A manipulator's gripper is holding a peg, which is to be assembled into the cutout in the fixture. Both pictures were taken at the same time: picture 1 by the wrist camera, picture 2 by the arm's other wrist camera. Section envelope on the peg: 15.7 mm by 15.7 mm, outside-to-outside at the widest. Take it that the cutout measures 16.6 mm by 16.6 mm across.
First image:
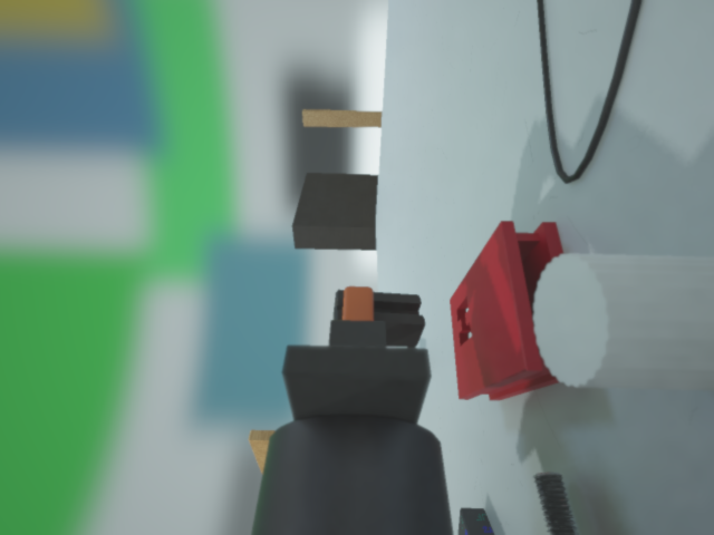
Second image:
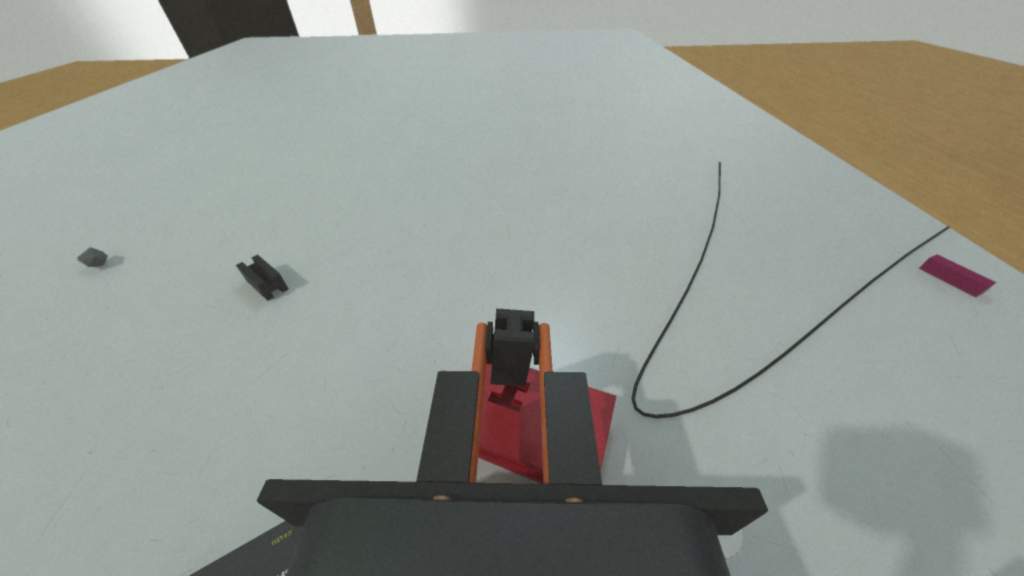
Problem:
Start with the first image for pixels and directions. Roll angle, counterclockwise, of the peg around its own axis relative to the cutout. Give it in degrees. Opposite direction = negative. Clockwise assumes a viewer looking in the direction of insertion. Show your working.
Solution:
Across its leading end, its midline runs from (417, 308) to (421, 334)
Matched to the cutout, that would run from (418, 305) to (420, 337)
So it's rolled about 21° counterclockwise
Answer: 21
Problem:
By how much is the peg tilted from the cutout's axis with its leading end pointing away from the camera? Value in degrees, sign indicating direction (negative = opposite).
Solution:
6
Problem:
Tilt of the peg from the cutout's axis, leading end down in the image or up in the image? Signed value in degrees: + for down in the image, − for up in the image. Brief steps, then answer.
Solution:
Leading end at (419, 321)
30 mm back along its center line: (347, 317)
If it were straight, that would be at (347, 319)
The difference has a component of 2.3 px up in the image
At about 2.44 px/mm, that's 2.3 / 2.44 = 0.9 mm
Its tail end leans asin(0.9 / 30) = 2° that way, so its leading end points down in the image
Answer: 2
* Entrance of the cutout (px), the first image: (463, 322)
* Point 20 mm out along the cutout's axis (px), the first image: (415, 320)
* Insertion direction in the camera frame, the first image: [1.00, 0.02, -0.01]
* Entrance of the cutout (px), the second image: (509, 392)
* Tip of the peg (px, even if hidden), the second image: (508, 371)
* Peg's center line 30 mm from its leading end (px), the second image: (513, 331)
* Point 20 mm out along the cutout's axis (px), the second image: (508, 369)
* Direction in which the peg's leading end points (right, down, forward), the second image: [-0.09, 0.69, 0.72]
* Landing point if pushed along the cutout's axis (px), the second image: (508, 392)
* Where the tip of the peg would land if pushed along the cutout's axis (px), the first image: (463, 322)
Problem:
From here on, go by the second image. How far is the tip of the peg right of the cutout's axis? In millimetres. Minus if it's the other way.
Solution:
-0.2
